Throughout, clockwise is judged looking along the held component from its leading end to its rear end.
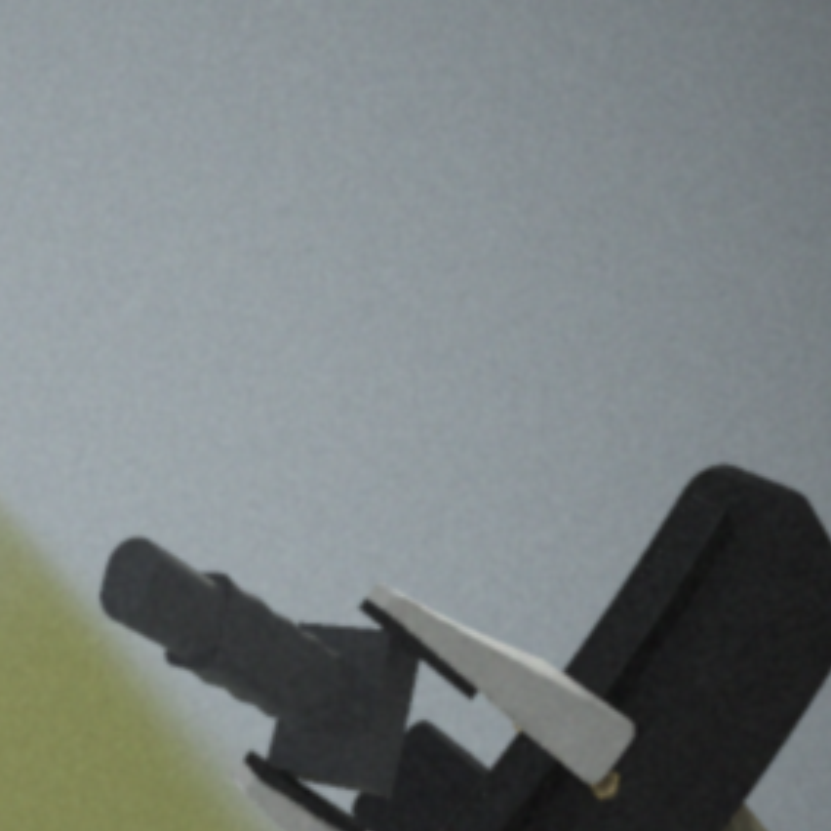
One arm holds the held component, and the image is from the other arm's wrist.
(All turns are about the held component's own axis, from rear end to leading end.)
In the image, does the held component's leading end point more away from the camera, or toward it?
toward

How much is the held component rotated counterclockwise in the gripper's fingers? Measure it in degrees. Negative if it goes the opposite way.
28.9
